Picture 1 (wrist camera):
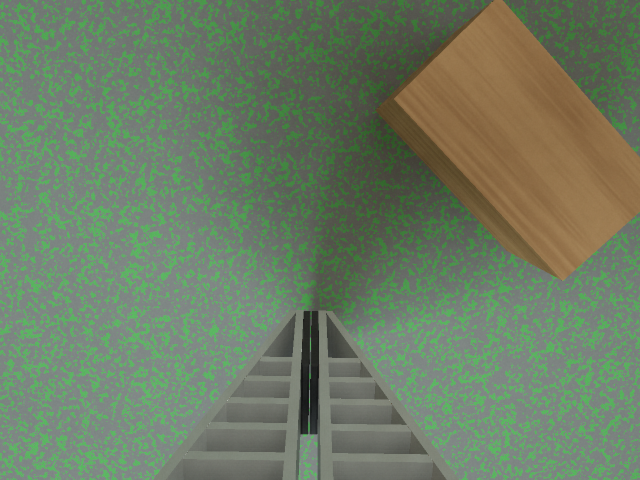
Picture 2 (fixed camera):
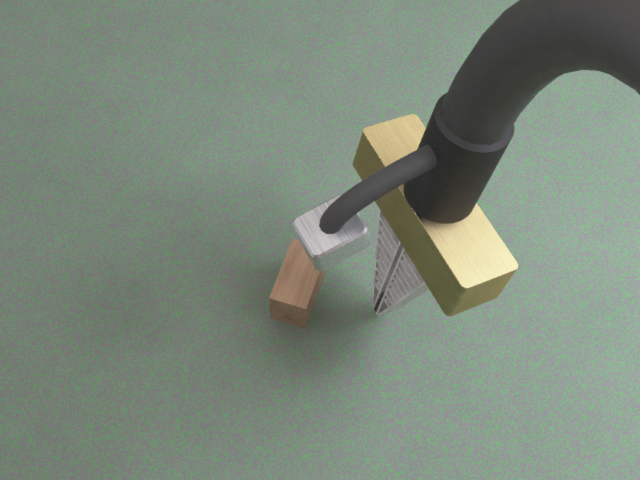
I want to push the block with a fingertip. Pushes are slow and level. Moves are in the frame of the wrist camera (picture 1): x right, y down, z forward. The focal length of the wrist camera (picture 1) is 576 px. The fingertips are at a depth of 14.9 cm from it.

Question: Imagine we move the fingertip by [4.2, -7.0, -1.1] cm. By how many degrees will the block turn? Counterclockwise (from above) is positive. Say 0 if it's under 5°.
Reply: -43

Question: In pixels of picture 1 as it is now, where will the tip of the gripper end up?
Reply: [485, 60]
